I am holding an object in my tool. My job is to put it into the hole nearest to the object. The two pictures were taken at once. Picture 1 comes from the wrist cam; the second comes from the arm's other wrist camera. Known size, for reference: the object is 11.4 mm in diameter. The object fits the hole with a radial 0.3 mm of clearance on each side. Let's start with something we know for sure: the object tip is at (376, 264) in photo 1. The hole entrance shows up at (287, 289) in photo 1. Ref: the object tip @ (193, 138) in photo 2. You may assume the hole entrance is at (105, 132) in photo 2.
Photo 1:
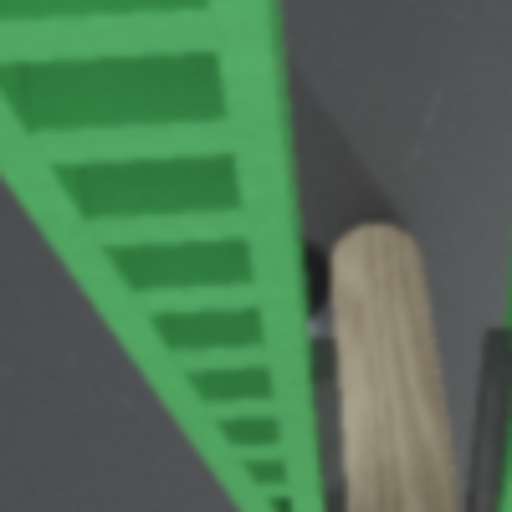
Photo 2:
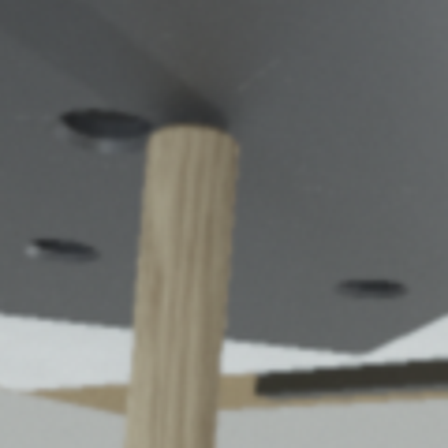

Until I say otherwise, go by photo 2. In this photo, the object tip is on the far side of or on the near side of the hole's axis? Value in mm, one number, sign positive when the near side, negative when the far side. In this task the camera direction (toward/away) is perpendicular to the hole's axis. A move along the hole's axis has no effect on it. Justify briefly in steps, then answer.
Photo 2: leading end at (193, 138), hole at (105, 132)
Photo 1: leading end at (376, 264), hole at (287, 289)
Let g be the gap along the axis, d the offset away from photo 2's camera, and s the offset to the right in photo 2
s ≈ 11.4 mm
In photo 2 it looks -0.3 mm out along the axis: 0.93 g + 0.36 d - 0.01 s = -0.3
In photo 1 it looks -2.9 mm out along the axis: 0.46 g + 0.89 d - 0.01 s = -2.9
Solving: g = 1.3 mm, d = -3.8 mm
Answer: 3.8
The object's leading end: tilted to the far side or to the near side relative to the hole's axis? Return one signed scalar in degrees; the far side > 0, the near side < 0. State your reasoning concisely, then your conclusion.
If it were straight, the object would be seen about 69° from end-on
It's seen about 69° from end-on
Its back end leans 69 - 69 = 0°
Answer: 0
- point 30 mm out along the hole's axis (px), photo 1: (290, 414)
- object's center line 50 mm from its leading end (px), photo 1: (402, 490)
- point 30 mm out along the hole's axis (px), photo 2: (86, 359)
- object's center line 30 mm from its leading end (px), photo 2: (175, 371)
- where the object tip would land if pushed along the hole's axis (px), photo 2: (194, 128)
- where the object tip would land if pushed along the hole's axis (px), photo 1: (375, 259)
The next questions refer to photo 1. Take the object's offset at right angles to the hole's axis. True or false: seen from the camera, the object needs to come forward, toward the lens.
False
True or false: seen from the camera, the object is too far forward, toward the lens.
True
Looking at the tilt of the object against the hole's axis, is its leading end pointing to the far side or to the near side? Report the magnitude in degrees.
0°
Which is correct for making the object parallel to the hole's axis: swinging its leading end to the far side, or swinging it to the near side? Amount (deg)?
0°
